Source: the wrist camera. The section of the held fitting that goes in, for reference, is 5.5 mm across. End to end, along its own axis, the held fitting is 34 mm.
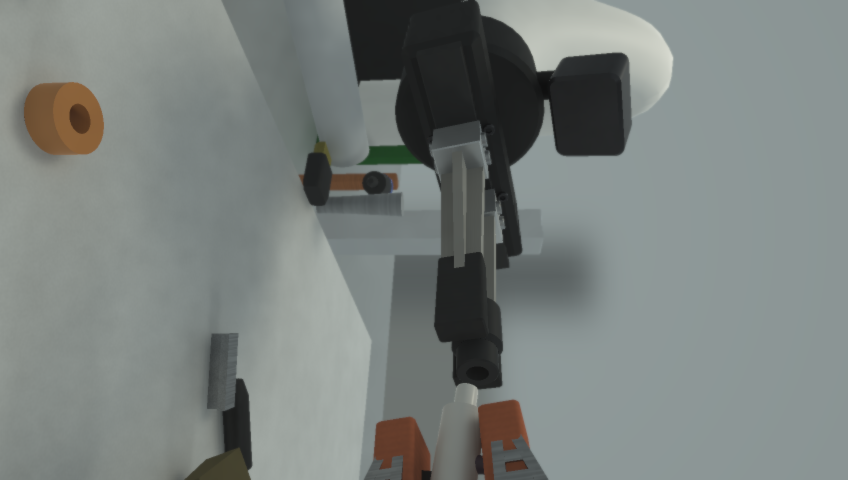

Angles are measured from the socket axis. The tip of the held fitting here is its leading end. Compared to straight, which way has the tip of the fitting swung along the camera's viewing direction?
Toward the camera
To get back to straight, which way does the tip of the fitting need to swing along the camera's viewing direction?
Away from the camera
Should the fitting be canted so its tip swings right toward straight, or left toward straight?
Left
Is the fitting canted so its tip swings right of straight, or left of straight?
Right
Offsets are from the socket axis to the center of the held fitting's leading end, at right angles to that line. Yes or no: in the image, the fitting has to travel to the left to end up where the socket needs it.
No
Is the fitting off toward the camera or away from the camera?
toward the camera
